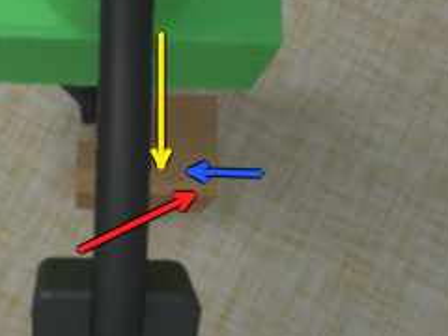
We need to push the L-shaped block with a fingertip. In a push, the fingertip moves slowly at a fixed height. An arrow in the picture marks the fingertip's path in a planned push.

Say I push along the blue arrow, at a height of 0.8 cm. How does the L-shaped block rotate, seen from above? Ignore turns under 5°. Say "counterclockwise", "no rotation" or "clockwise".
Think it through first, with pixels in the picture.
The push goes from (260, 173) to (190, 171).
In the picture, it goes mostly left.
The center of mass is at (154, 165). Projected to the push's height, it's at (152, 170).
The push's line passes through the center of mass.
Pushing left, through the center of mass, slides it with almost no turn.
Answer: no rotation
